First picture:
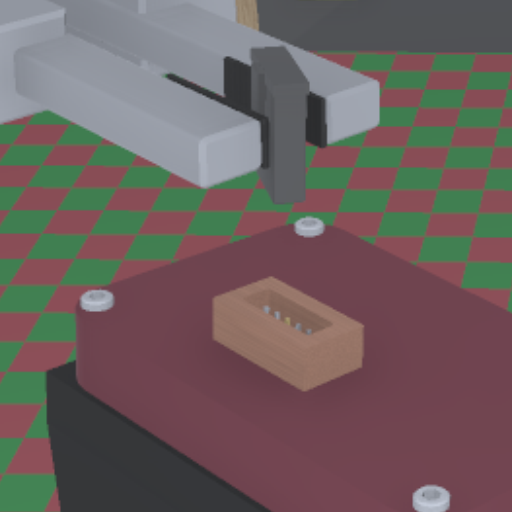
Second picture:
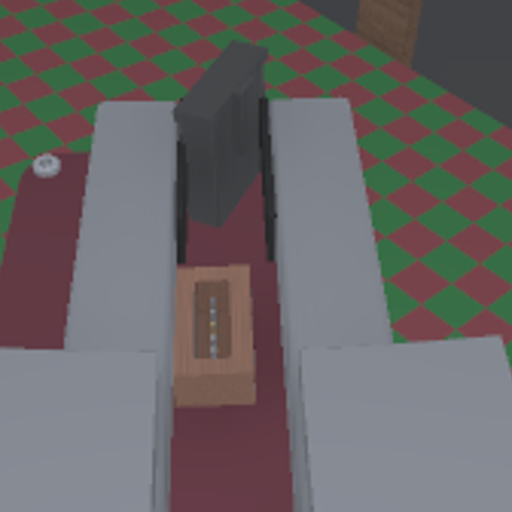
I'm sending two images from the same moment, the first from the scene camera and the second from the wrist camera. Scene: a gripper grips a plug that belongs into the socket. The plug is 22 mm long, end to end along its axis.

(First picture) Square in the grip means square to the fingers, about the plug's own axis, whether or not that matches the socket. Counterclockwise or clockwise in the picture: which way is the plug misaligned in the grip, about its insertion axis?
clockwise
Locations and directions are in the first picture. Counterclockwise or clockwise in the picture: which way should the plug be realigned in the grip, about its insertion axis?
counterclockwise
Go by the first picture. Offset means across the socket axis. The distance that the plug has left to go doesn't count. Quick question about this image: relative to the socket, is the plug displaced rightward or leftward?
It's displaced leftward.
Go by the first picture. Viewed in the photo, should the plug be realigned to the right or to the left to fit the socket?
Right
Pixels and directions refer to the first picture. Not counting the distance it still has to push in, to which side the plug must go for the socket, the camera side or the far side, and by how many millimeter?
To the far side, 4.7 mm.
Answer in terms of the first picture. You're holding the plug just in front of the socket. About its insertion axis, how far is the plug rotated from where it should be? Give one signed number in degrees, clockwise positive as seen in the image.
+27°
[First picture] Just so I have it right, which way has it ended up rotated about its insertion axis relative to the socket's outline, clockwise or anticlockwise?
Clockwise
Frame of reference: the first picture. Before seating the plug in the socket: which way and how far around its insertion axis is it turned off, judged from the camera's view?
clockwise 27°
